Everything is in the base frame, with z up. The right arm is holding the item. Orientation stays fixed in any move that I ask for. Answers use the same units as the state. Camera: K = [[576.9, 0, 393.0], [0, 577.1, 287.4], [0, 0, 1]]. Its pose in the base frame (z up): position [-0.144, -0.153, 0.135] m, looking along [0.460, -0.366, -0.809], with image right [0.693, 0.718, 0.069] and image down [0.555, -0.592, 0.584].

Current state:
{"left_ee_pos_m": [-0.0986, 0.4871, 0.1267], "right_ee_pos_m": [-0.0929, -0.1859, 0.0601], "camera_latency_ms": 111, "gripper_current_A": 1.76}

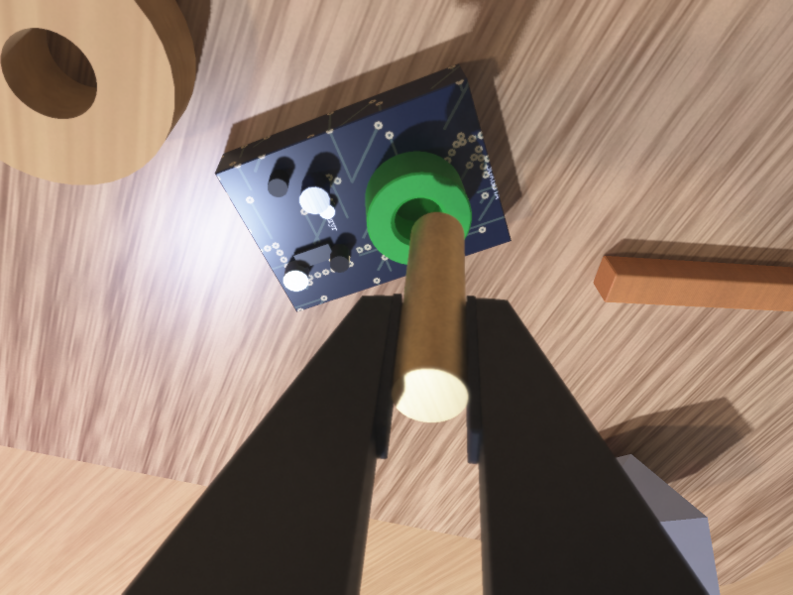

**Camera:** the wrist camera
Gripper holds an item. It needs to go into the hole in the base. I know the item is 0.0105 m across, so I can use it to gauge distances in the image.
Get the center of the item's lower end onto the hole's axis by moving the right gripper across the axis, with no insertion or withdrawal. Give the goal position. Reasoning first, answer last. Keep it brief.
Now at [-0.0929, -0.1859, 0.0601]
Move by [0.0021, -0.0047, 0.0000]
x: -0.0929 + 0.0021 = -0.0908
y: -0.1859 - 0.0047 = -0.1906
z: 0.0601 + 0.0000 = 0.0601
Answer: [-0.0908, -0.1906, 0.0601]
